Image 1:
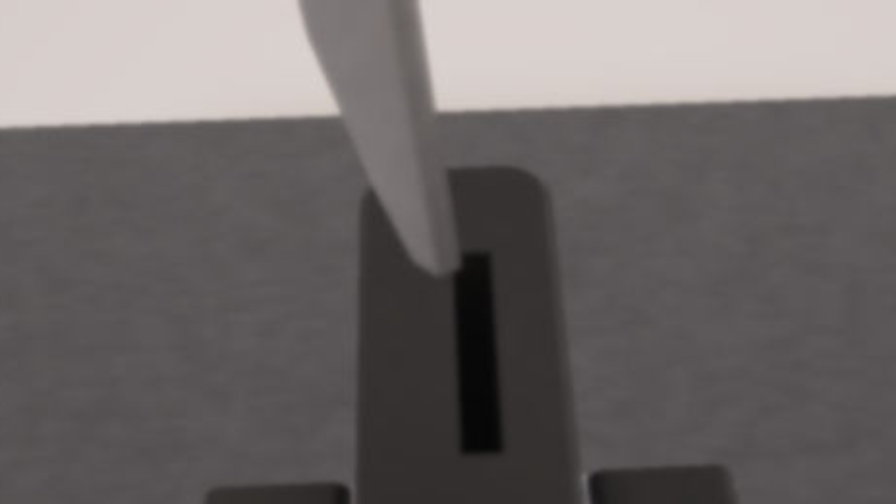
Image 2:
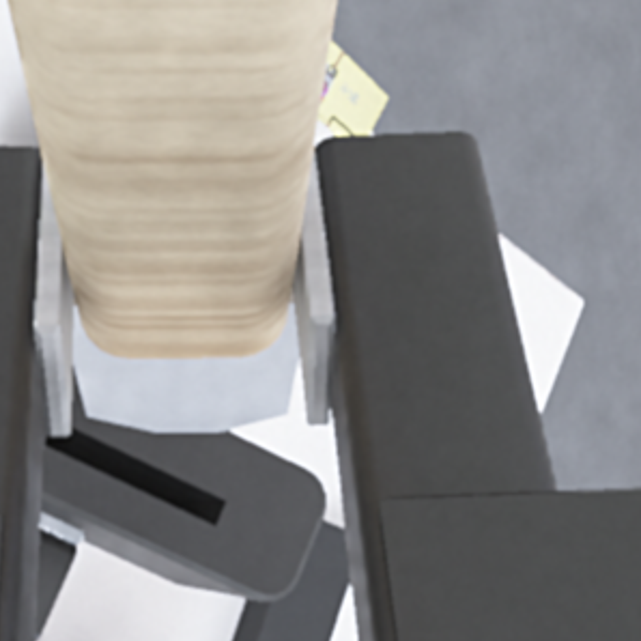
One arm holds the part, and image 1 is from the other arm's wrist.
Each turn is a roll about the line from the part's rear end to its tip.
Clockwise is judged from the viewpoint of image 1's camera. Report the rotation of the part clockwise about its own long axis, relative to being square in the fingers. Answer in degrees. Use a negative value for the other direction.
2
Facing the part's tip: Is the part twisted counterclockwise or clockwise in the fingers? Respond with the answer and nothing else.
counterclockwise
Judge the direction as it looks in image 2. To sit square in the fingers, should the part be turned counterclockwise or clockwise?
counterclockwise
